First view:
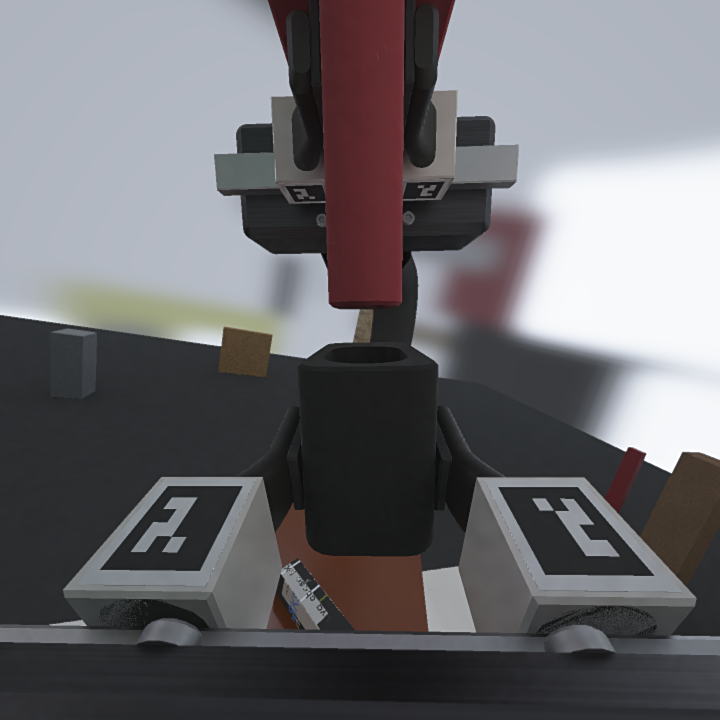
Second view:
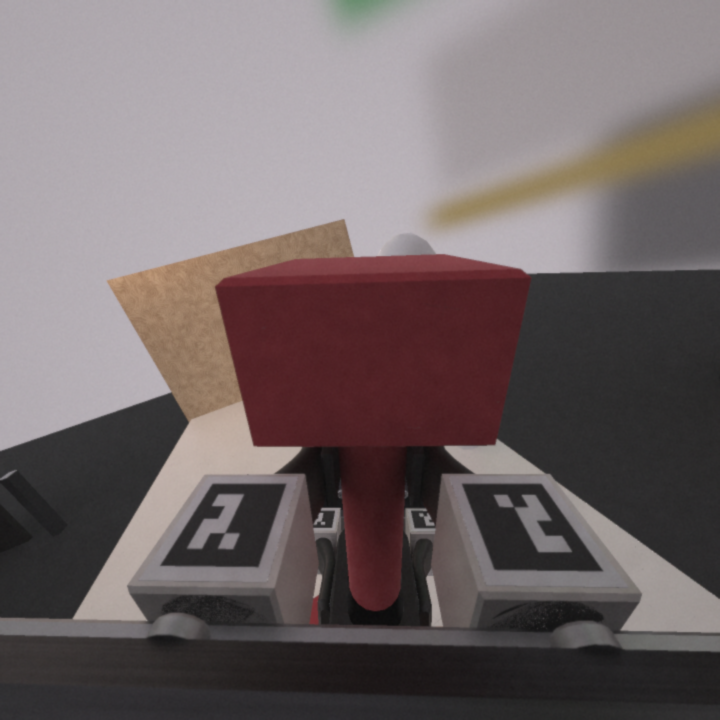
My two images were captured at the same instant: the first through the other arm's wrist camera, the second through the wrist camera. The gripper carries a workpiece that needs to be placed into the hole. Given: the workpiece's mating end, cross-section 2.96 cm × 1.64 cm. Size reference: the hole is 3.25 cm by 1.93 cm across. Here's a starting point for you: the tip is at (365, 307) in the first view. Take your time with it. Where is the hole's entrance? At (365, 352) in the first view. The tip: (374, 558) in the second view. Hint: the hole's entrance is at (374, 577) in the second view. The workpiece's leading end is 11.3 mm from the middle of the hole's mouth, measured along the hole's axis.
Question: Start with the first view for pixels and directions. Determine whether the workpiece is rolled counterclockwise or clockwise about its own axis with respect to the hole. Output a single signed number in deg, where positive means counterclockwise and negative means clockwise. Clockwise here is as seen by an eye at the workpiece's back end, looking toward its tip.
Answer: 0.0
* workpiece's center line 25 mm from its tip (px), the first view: (364, 199)
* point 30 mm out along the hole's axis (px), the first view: (364, 227)
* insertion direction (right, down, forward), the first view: [0.01, 0.99, 0.15]
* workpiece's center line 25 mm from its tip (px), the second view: (373, 507)
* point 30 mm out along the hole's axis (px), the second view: (373, 520)
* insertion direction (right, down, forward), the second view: [0.03, 0.91, 0.40]
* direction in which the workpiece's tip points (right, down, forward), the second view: [0.03, 0.91, 0.40]
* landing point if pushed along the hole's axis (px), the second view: (374, 577)
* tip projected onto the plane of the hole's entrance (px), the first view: (365, 352)
